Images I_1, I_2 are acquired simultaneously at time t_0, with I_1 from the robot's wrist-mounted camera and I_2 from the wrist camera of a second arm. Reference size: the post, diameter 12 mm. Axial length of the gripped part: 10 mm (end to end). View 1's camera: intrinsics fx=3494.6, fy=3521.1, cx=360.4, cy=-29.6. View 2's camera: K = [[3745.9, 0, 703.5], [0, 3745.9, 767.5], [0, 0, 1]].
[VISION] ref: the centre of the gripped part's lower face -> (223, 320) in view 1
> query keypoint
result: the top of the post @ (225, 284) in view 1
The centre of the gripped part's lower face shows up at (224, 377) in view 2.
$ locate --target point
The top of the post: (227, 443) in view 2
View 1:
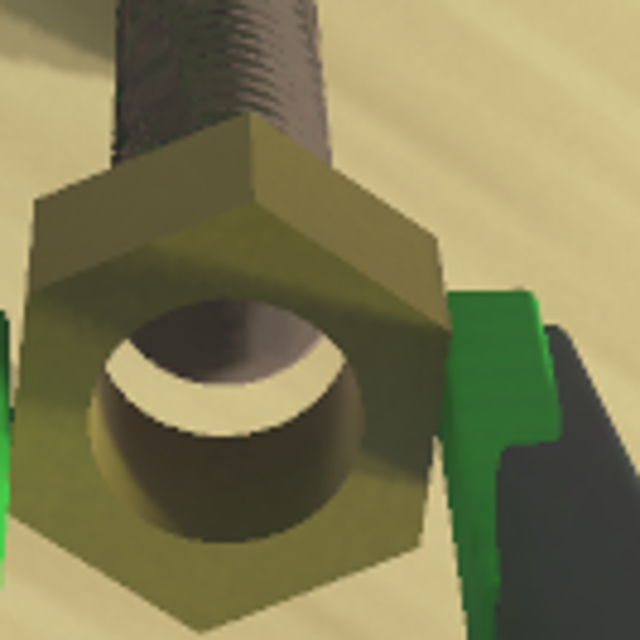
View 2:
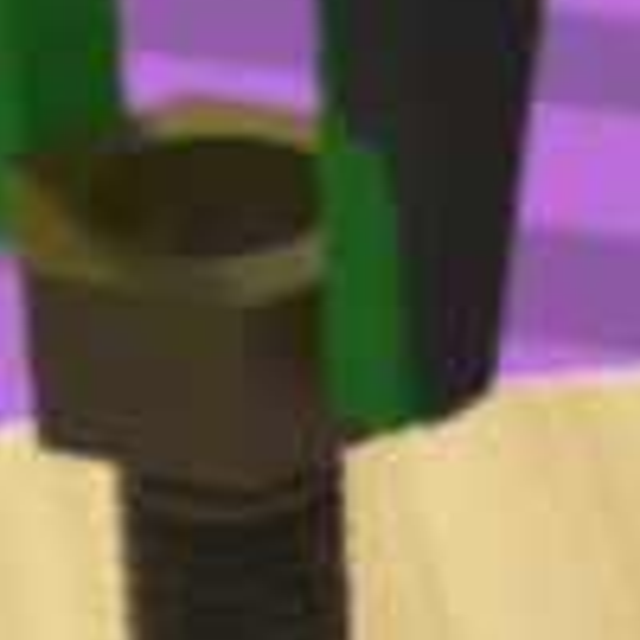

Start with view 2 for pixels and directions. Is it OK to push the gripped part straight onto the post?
Yes. It's lined up and straight, so guide it straight on.
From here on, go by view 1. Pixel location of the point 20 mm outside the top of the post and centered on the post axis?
(231, 489)
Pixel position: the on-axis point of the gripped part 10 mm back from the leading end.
(226, 421)
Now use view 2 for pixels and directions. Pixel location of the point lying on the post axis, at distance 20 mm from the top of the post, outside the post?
(205, 81)
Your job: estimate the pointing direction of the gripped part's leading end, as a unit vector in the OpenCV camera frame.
[-0.03, 0.80, 0.60]
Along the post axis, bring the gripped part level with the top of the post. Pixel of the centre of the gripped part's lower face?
(228, 444)
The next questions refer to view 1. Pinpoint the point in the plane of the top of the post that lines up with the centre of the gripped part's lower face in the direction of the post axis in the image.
(222, 284)
